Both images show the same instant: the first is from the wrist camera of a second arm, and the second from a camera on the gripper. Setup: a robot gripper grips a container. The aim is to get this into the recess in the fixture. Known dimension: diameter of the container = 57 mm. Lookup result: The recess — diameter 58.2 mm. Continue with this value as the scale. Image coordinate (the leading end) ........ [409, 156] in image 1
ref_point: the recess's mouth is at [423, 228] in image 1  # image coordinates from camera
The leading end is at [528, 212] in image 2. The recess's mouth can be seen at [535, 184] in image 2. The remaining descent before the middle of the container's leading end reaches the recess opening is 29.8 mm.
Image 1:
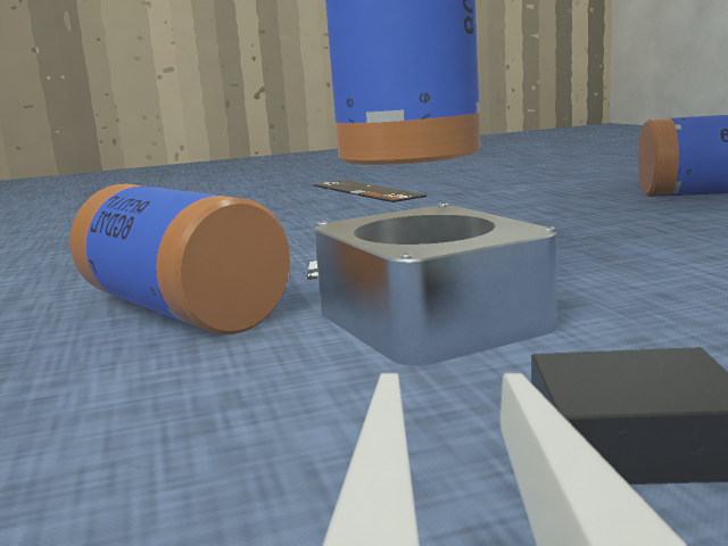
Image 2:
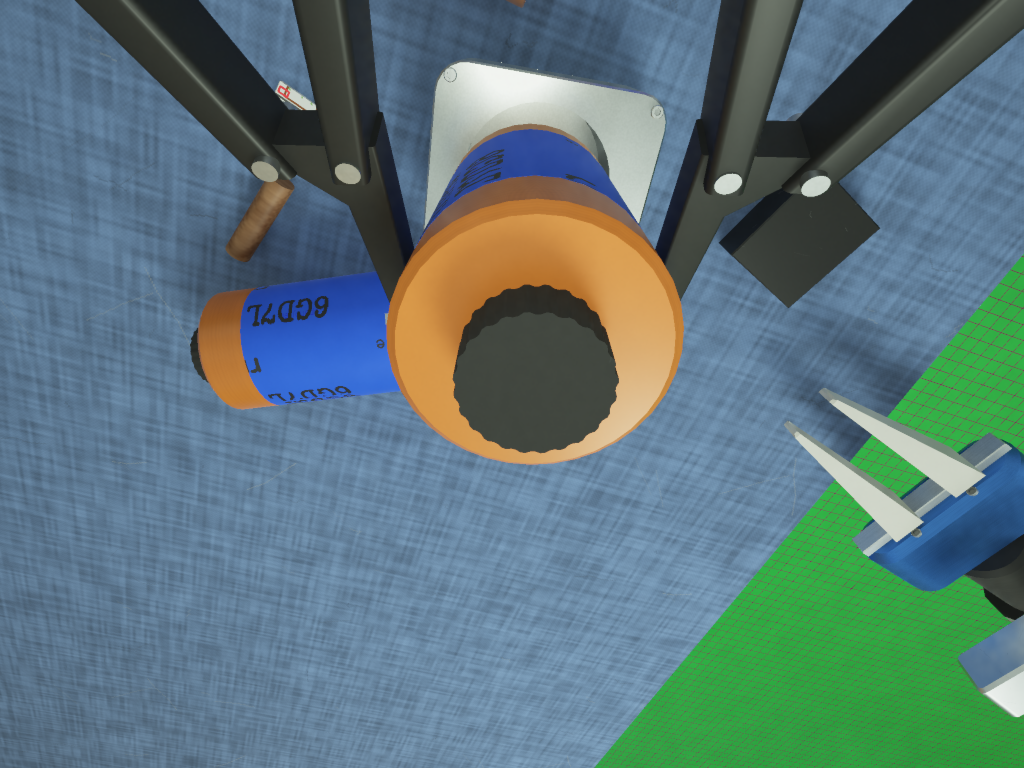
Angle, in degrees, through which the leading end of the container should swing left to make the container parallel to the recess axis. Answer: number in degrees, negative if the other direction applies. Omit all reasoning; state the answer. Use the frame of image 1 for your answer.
1
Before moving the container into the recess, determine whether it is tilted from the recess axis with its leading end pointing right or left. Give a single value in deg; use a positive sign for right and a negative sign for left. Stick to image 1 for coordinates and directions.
1
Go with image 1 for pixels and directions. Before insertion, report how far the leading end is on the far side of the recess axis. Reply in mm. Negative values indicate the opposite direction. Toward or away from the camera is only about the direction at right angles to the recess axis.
0.6
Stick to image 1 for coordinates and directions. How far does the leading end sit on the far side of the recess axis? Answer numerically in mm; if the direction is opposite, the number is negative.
0.6
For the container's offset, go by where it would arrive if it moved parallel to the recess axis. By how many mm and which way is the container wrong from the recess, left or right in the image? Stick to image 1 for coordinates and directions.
4.5 mm left
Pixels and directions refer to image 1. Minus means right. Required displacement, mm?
-4.5 mm
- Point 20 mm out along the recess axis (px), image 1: [421, 179]
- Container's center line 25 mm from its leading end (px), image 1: [405, 92]
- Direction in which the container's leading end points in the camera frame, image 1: [0.07, 0.97, 0.25]
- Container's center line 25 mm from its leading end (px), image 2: [529, 232]
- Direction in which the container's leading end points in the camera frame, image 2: [0.02, -0.52, 0.85]
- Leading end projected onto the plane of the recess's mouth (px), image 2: [526, 192]
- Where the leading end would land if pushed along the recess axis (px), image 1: [412, 228]
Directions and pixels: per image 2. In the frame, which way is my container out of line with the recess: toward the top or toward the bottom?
bottom
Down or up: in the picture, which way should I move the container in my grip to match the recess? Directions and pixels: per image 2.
up
